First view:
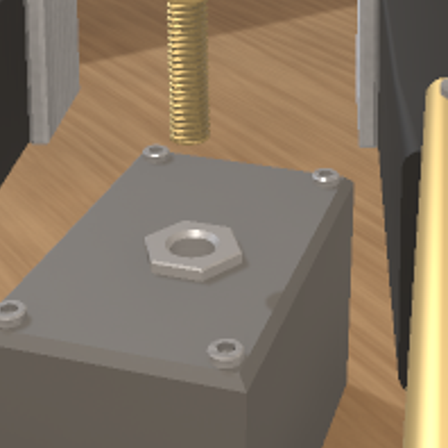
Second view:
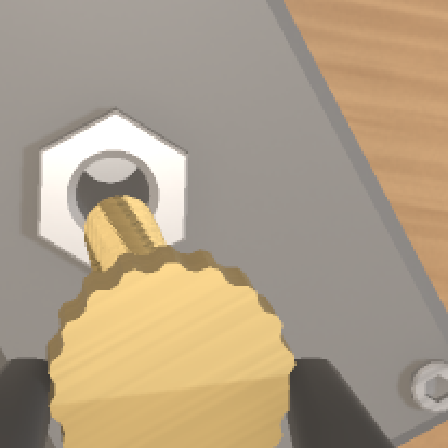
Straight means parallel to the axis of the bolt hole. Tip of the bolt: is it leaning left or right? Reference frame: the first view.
Right.
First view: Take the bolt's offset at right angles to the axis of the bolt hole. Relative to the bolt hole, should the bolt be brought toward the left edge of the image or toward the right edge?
It should be brought toward the right edge.
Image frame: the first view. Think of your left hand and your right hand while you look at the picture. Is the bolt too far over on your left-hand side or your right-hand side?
It's too far over on the left-hand side.
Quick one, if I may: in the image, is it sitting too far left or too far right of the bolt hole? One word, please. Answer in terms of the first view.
left
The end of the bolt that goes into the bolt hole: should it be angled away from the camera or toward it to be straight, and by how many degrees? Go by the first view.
Away from the camera, 3°
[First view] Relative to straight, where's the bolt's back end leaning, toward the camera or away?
It's leaning away from the camera.
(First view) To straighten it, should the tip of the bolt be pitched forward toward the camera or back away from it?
The tip should be pitched back away from the camera.
